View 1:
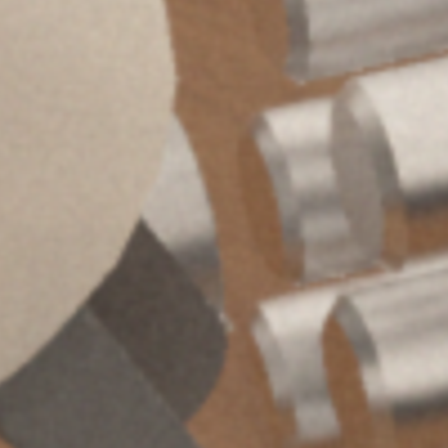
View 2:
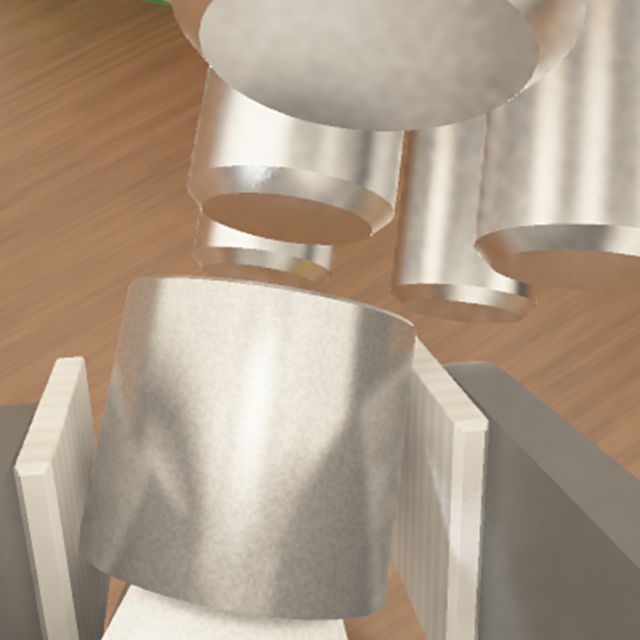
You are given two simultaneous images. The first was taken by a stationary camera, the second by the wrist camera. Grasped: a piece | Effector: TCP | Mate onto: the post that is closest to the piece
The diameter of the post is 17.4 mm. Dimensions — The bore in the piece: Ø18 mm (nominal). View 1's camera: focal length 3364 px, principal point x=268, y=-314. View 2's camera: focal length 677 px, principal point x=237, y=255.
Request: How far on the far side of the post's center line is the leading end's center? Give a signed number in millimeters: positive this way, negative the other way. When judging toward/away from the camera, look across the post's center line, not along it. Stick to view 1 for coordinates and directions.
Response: 0.1
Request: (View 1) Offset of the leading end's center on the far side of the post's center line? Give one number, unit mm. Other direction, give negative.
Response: 0.1
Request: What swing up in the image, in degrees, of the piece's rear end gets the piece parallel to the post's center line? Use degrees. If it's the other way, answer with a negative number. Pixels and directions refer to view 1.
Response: 0
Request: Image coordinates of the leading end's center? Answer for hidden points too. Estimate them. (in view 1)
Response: x=187, y=219
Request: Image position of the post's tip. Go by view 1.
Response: x=260, y=202
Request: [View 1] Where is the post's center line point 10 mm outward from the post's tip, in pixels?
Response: x=162, y=225
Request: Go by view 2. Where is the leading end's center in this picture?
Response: x=270, y=308
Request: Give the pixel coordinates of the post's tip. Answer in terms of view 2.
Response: x=285, y=221
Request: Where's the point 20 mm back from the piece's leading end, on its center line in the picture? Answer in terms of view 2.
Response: x=230, y=569
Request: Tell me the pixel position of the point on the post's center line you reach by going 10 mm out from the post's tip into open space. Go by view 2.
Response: x=267, y=340
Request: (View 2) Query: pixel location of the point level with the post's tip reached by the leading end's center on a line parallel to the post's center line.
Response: x=284, y=221
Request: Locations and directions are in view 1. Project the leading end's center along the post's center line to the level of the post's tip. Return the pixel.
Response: x=259, y=202
